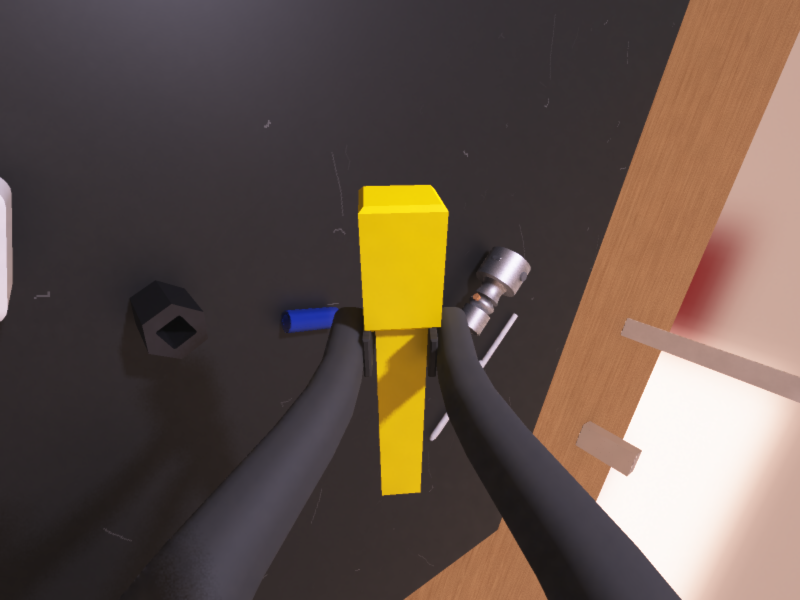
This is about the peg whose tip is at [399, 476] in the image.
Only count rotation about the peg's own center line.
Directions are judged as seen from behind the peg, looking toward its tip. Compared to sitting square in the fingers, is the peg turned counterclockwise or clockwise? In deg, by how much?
counterclockwise, 5 degrees
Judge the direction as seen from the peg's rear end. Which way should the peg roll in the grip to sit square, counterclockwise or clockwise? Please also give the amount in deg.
clockwise, 5 degrees
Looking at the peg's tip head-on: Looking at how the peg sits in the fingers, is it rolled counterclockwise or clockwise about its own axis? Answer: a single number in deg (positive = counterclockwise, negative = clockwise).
-5
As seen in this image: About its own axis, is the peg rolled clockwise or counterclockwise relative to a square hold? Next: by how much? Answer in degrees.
counterclockwise, 5 degrees
